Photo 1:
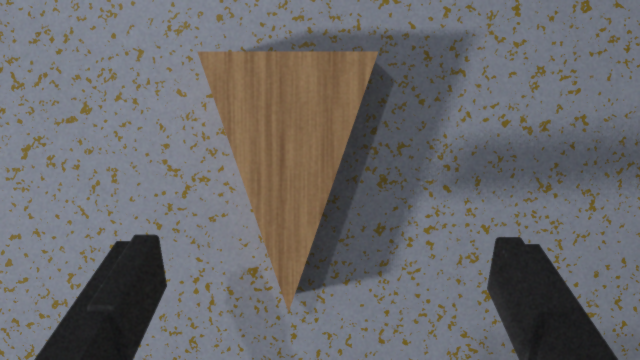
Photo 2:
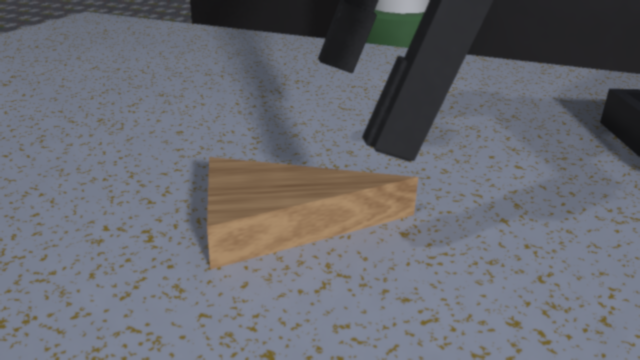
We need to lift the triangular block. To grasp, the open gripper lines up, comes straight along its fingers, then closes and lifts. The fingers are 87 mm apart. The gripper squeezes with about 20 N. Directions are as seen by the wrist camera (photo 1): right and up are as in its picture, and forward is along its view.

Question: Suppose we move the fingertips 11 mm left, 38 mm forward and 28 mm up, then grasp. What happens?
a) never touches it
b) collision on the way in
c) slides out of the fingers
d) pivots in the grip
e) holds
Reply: e

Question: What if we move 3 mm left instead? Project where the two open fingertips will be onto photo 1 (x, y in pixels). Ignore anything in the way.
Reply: (151, 261) and (478, 263)

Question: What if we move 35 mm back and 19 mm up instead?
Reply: (108, 195) and (551, 198)
